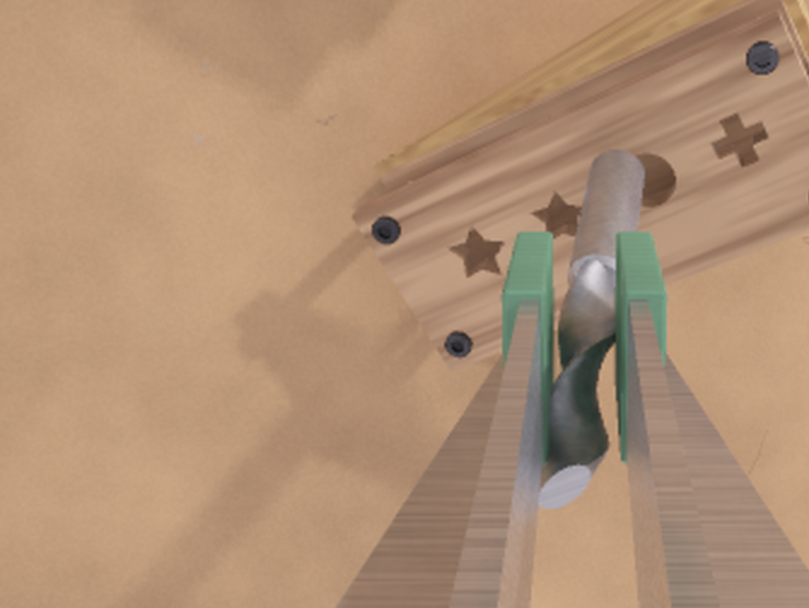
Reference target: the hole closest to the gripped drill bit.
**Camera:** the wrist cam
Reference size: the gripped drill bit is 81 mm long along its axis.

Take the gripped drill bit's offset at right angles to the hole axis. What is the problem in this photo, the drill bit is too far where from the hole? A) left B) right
A

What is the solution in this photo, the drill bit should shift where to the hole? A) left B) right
B

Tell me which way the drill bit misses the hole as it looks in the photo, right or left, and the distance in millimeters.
Left, 5.9 millimeters

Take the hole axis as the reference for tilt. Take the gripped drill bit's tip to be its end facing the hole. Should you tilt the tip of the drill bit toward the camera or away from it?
away

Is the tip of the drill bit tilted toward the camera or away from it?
toward

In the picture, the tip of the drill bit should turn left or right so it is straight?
right

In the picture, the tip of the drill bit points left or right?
left

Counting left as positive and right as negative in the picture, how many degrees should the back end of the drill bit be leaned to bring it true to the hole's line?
3°

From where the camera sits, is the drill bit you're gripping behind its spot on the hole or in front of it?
In front

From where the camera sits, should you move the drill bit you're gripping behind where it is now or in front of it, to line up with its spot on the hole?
Behind

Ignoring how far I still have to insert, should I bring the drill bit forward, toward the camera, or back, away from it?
I should bring it back.
